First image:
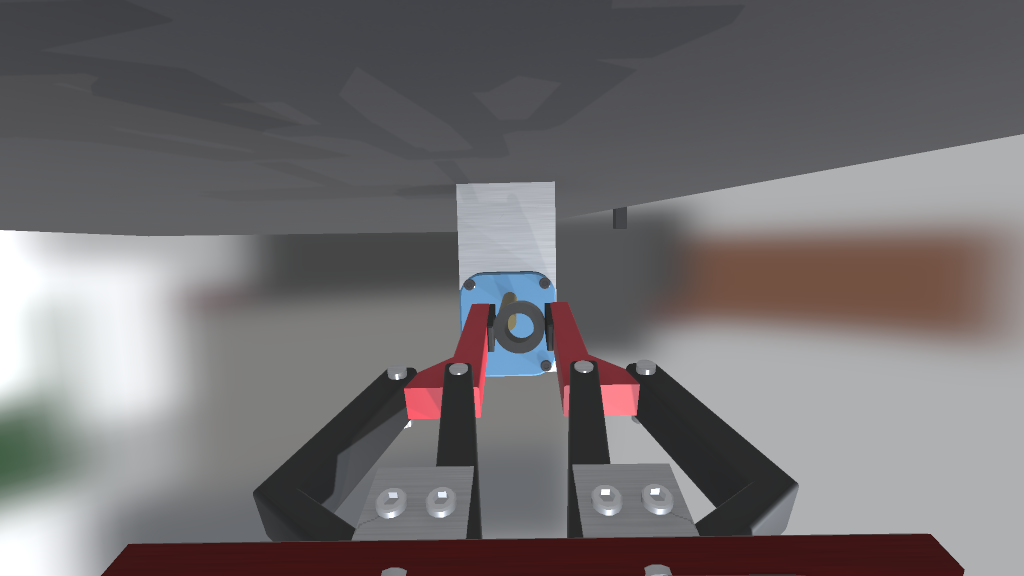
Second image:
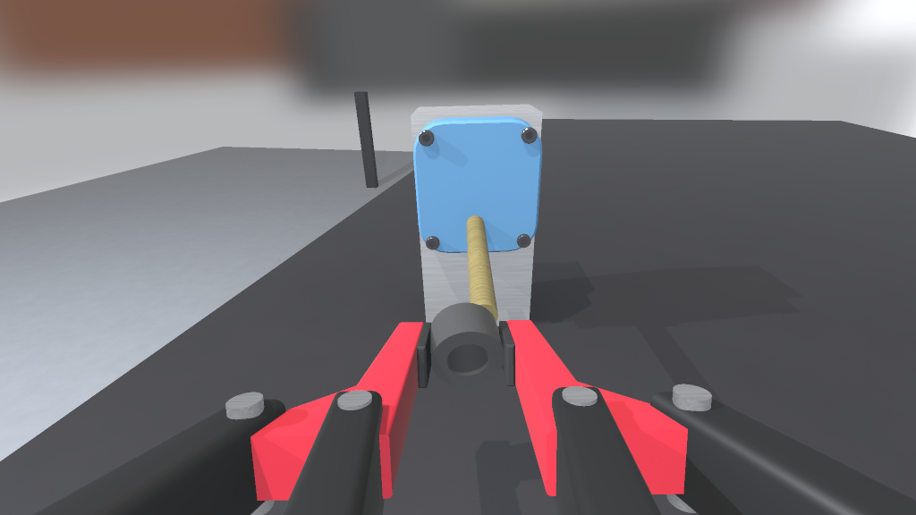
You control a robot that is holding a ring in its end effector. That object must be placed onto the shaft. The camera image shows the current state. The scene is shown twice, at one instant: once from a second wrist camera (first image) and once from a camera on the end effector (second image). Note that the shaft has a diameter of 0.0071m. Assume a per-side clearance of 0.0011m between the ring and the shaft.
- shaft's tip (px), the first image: [506, 321]
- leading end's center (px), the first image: [521, 324]
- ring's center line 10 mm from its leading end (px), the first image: [519, 327]
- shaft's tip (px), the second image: [484, 316]
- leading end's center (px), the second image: [463, 329]
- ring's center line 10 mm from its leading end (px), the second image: [467, 358]
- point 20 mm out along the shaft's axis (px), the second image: [489, 370]
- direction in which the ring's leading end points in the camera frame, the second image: [-0.08, -0.49, 0.87]
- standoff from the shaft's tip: 5.4 mm
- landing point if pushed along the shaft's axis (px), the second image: [463, 316]
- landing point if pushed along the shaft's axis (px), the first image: [521, 321]
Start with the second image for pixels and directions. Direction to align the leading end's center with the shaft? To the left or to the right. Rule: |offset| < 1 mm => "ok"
right
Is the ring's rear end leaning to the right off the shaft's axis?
yes
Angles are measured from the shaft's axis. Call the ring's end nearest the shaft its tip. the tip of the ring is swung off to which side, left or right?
left
